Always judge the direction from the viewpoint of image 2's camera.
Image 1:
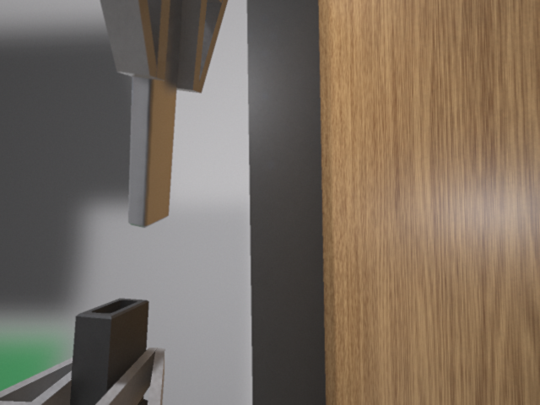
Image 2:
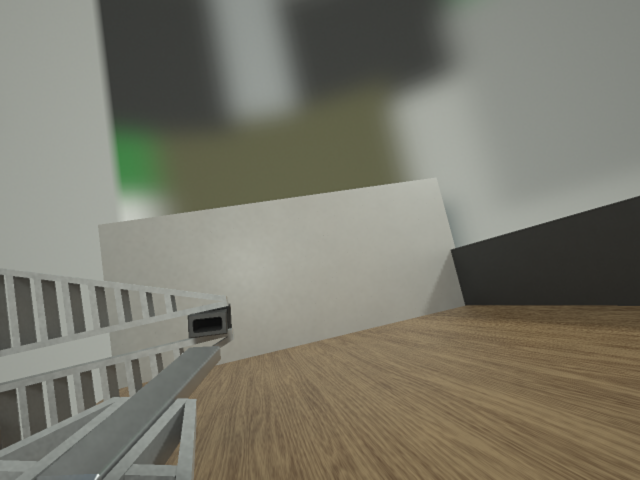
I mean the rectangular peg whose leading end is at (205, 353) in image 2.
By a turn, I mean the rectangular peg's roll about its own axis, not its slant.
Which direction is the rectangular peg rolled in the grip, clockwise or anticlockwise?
anticlockwise
